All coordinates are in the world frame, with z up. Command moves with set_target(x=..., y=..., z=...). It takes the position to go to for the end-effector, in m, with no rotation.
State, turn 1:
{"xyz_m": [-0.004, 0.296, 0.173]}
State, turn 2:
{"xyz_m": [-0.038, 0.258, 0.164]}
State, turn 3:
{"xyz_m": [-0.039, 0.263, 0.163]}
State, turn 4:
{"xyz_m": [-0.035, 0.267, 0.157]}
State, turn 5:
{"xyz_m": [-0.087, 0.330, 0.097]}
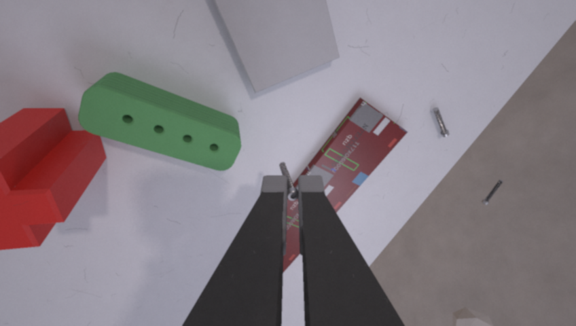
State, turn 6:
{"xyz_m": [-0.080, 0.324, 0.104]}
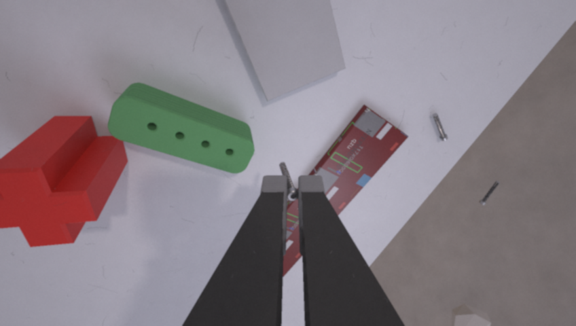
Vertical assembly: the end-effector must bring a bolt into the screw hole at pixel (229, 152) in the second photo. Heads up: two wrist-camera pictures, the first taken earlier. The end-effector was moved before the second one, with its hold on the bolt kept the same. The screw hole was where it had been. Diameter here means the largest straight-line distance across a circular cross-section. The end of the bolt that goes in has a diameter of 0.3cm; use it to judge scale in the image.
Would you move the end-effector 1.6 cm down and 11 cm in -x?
set_target(x=-0.190, y=0.324, z=0.088)
